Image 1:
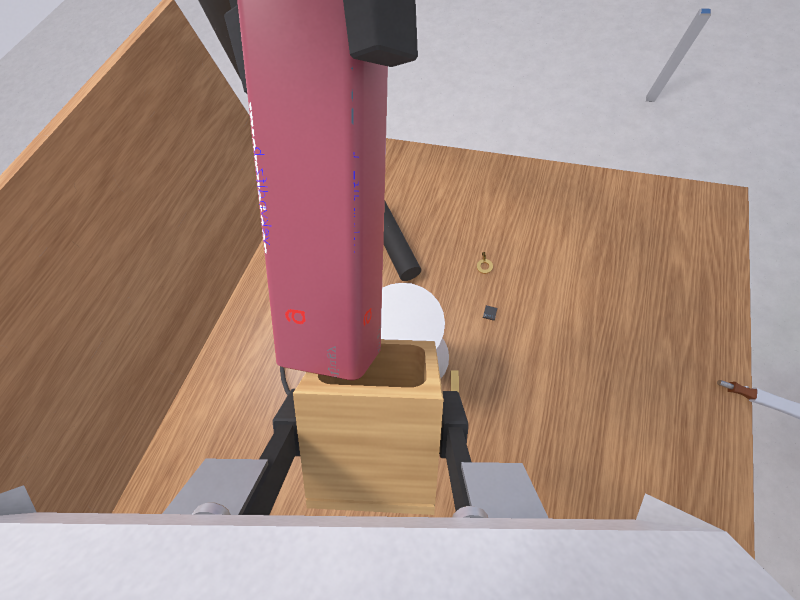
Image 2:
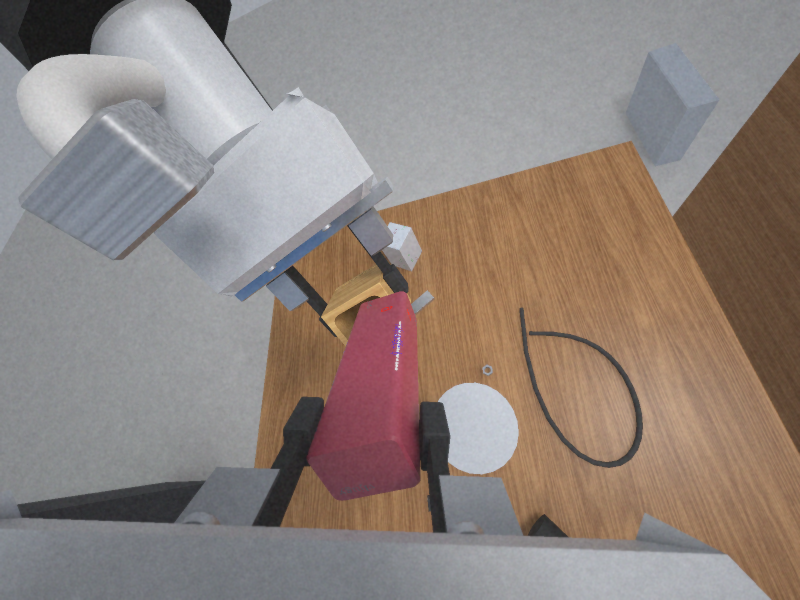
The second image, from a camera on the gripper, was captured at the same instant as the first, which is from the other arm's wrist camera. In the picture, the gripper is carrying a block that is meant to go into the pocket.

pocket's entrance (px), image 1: (375, 362)
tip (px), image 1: (331, 357)
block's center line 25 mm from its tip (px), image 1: (328, 276)
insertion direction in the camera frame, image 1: [-0.02, 0.94, 0.33]
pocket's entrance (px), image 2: (366, 323)
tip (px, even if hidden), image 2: (388, 313)
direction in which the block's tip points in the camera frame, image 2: [0.03, -0.44, 0.90]
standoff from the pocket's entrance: 1 mm
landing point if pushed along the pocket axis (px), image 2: (388, 312)
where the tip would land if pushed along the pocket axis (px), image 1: (331, 359)
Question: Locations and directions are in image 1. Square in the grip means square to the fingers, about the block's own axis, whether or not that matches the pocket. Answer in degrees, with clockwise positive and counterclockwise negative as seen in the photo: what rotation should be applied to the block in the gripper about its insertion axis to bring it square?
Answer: +22°
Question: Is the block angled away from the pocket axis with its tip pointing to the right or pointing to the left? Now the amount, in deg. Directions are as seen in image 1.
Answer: 1° left
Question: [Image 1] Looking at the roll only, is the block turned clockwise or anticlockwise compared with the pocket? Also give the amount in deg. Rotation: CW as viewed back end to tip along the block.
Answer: 12° clockwise
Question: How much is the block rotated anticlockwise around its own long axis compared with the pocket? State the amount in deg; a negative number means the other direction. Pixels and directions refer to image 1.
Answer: -12
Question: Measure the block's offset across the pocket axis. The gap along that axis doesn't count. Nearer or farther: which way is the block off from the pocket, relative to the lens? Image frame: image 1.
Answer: Farther
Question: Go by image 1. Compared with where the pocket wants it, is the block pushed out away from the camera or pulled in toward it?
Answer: Pushed out
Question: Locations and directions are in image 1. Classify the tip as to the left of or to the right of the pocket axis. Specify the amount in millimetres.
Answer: 13 mm left
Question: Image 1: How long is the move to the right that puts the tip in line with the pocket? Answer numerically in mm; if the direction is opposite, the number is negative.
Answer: 13
